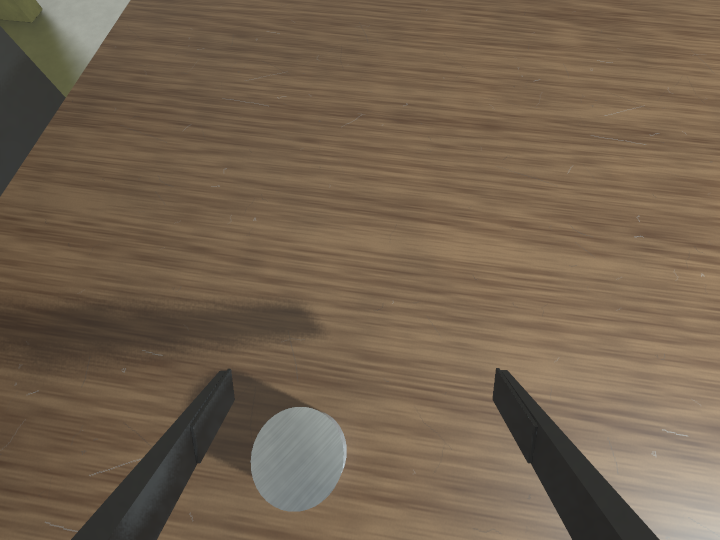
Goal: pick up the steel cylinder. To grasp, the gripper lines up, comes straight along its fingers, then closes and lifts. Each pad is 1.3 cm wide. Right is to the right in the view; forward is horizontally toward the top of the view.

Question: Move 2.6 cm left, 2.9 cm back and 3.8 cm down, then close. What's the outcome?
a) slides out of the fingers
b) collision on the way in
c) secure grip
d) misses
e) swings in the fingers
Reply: c

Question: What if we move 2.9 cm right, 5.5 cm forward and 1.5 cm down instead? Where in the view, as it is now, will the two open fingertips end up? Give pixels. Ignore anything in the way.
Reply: [324, 262] and [528, 261]
